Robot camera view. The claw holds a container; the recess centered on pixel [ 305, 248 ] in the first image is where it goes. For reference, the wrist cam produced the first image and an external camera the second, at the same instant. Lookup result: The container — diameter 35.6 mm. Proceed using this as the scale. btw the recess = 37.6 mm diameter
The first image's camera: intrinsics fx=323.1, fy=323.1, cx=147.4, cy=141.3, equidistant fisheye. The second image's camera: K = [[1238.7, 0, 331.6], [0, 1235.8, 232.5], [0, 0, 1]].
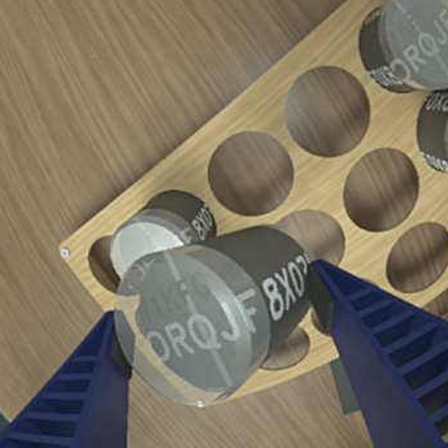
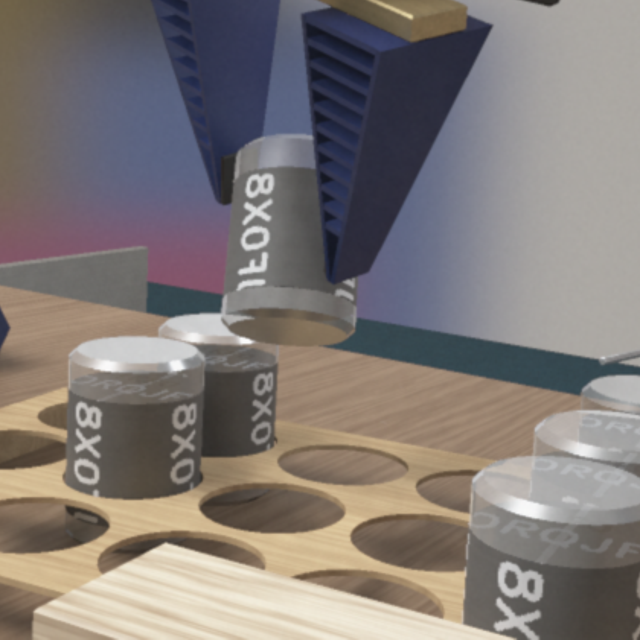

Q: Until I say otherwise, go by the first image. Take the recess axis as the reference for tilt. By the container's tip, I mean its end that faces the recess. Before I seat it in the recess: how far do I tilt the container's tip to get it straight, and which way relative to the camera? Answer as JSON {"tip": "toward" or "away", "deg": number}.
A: {"tip": "toward", "deg": 16}
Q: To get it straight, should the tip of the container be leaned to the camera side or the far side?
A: Lean it 16° to the camera side.
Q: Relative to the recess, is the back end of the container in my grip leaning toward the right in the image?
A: No
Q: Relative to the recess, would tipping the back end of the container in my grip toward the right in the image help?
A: Yes
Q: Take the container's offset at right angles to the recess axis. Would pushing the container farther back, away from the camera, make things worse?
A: No
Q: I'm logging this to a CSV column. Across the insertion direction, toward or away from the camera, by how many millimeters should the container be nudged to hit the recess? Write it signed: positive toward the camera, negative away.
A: -11.5
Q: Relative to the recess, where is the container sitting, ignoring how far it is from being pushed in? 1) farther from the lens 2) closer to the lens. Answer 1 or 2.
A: 2
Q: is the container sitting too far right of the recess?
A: no
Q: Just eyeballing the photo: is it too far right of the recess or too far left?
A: It's too far left.
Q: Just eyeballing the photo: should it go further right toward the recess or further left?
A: It should go further right.
